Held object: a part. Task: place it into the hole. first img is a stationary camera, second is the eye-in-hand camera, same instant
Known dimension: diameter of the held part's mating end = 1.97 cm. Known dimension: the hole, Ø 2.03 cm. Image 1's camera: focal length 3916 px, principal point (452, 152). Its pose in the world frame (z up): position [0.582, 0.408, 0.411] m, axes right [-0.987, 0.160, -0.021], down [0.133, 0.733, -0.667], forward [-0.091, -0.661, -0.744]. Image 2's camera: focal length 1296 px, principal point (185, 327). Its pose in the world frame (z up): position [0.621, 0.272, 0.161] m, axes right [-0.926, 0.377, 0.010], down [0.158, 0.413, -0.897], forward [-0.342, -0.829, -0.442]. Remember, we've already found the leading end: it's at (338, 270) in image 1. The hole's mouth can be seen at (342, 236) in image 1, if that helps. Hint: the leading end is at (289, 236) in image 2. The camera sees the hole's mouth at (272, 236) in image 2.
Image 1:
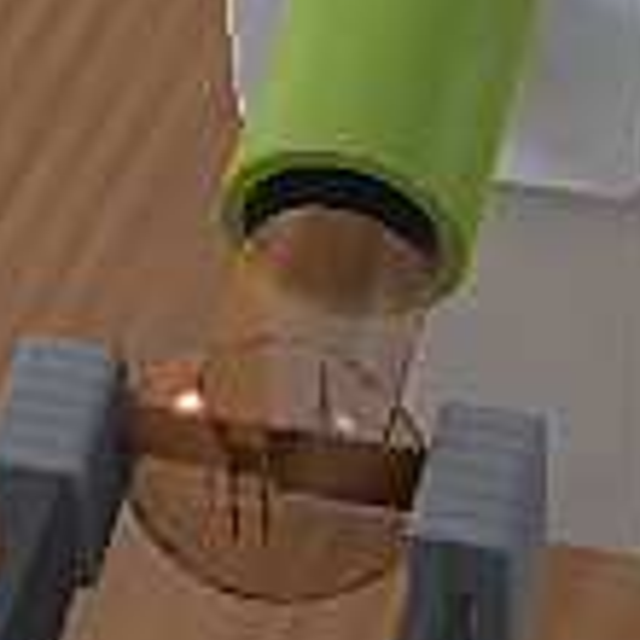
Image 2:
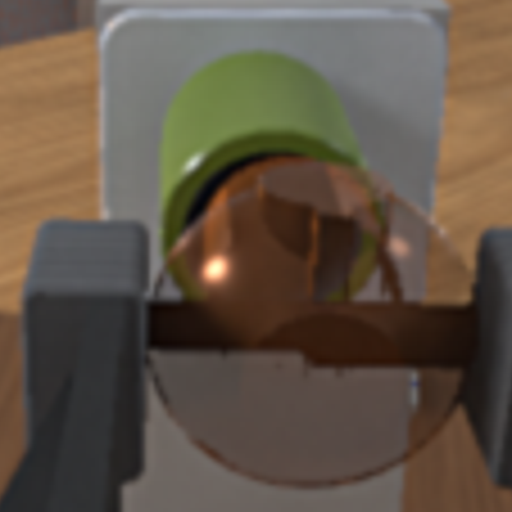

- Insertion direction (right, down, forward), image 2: [-0.01, -0.44, 0.90]
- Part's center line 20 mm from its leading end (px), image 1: (291, 419)
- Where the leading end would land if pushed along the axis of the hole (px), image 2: (284, 215)
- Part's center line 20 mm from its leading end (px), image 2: (305, 308)

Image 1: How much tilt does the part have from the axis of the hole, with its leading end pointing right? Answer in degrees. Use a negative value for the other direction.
0
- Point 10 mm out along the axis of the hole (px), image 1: (319, 309)
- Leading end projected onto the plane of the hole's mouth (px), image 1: (354, 220)
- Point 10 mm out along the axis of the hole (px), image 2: (278, 269)

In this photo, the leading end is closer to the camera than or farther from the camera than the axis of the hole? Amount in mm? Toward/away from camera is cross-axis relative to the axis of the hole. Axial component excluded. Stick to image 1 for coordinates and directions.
3.0 mm closer

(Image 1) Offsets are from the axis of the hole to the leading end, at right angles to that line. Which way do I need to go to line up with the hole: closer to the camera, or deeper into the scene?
Deeper into the scene.

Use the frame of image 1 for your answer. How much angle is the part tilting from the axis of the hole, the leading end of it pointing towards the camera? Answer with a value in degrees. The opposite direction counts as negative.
-1

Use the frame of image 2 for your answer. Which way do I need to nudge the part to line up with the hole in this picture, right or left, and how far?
Left, 1.9 mm

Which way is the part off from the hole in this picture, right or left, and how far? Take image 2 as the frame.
Right, 1.9 mm

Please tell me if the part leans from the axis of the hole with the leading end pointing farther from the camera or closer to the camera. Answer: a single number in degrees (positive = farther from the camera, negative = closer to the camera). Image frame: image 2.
1
